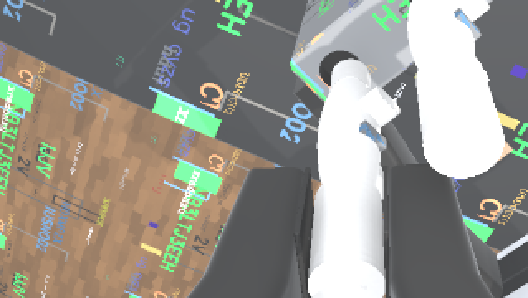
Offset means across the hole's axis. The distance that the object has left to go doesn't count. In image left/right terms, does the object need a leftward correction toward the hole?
Yes
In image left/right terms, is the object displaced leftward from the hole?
No
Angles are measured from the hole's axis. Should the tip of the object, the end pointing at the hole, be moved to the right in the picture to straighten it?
Yes
